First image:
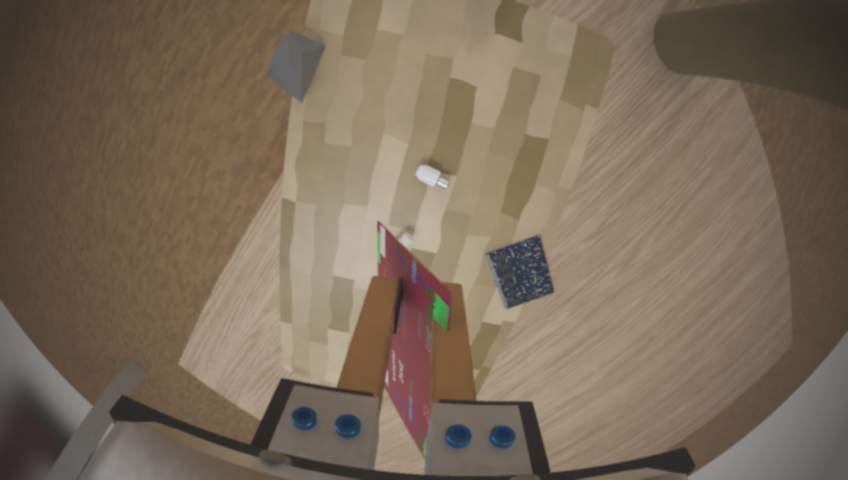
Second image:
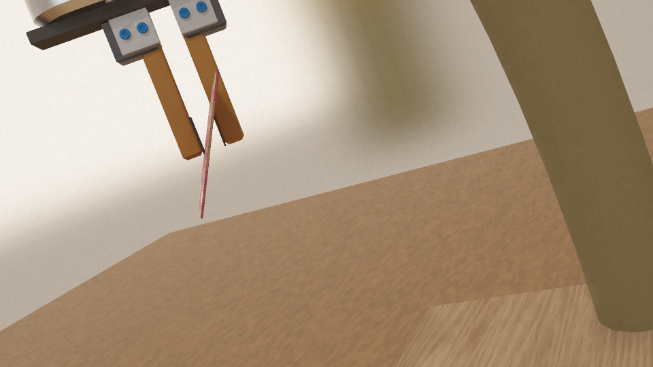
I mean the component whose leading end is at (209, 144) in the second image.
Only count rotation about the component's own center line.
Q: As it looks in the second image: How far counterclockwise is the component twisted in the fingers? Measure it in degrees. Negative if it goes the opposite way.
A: -27.6
